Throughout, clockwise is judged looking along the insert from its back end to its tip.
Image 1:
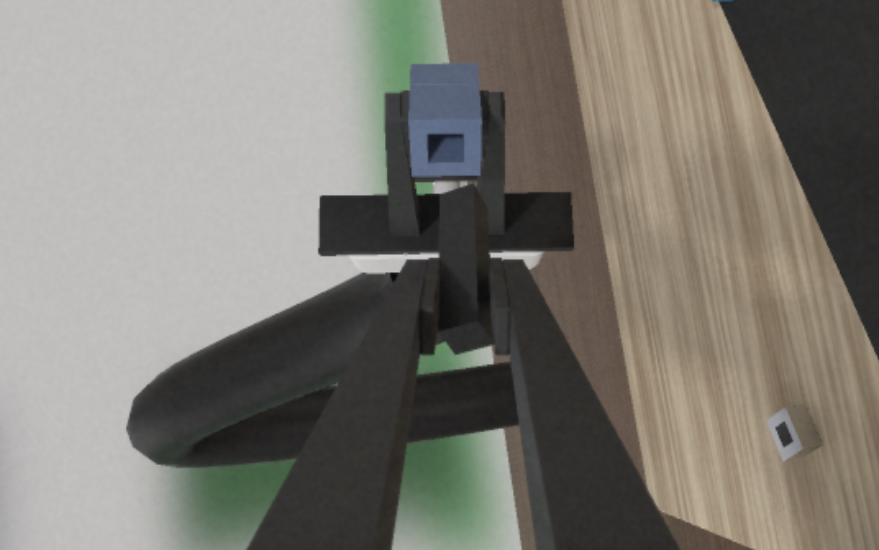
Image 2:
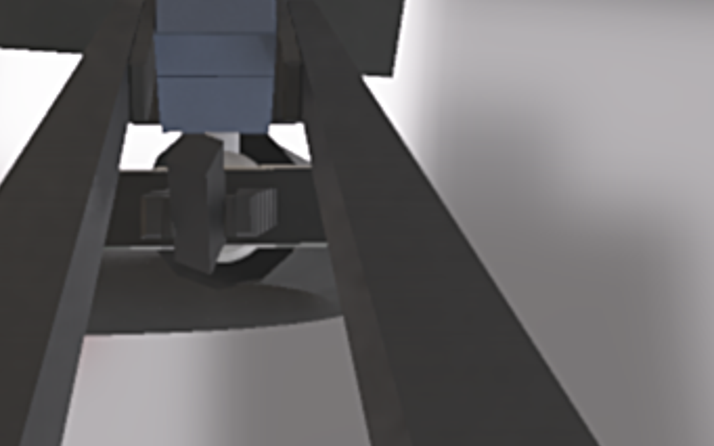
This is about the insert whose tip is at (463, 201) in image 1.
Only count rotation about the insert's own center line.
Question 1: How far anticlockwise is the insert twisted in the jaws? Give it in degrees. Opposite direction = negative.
23
